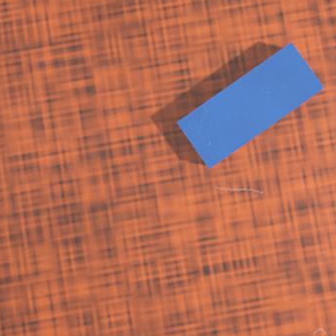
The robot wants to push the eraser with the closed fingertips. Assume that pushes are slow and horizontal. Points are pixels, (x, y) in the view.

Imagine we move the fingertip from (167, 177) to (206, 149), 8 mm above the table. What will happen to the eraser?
It slides along with almost no turn.
